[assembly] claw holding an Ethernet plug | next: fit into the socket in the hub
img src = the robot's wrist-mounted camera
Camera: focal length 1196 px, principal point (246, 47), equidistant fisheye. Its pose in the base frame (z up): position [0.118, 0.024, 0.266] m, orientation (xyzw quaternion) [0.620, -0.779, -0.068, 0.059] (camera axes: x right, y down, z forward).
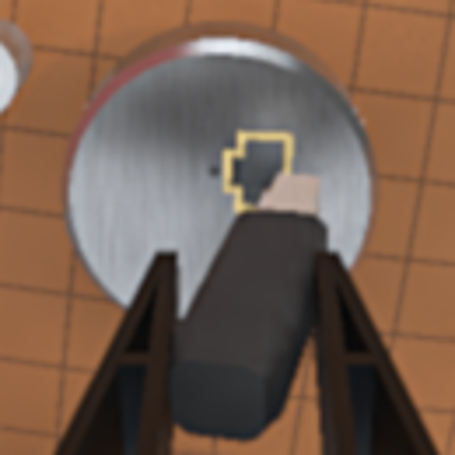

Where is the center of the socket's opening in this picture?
(263, 172)
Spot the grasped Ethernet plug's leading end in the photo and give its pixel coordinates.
(299, 207)
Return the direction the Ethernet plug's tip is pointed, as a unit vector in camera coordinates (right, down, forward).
[0.22, -0.31, 0.92]
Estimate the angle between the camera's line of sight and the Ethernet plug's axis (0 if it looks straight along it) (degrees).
28.0 degrees
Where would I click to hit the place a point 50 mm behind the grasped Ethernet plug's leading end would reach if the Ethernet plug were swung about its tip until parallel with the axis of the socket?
(320, 334)
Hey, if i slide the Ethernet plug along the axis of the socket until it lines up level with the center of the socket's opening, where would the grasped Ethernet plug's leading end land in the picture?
(293, 173)
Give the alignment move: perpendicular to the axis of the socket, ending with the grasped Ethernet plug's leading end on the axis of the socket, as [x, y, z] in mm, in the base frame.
[1.2, 5.2, 0.0]
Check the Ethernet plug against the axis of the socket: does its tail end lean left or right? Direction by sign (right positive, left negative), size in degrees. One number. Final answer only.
-14.0
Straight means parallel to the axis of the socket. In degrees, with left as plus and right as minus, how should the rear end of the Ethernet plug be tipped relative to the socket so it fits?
-14.0°
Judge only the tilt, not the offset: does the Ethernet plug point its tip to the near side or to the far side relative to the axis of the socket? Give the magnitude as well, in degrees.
Near side, 6.7 degrees
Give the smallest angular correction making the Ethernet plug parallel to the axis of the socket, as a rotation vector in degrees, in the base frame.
[15, 5, 0]
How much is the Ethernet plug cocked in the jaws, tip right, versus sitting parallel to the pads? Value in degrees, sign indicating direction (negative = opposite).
12.7
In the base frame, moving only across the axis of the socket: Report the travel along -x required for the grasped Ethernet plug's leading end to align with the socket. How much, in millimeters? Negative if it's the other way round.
-1.2
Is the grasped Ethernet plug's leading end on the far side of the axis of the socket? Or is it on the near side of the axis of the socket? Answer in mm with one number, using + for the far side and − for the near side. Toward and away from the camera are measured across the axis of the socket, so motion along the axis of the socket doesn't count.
0.7
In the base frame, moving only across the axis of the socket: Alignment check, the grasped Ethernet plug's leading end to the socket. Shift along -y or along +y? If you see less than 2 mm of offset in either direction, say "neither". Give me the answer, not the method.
+y
